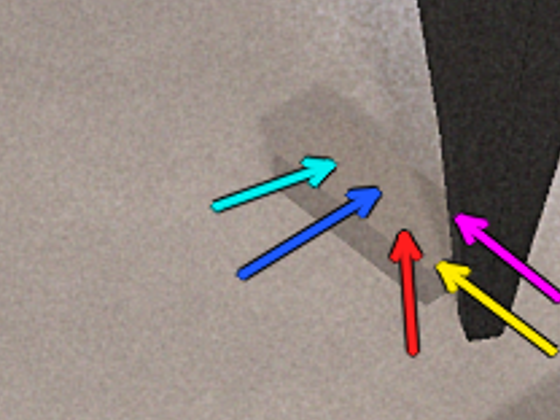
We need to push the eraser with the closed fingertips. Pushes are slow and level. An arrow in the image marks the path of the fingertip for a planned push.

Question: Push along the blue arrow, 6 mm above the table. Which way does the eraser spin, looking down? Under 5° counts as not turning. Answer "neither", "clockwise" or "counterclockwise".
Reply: clockwise
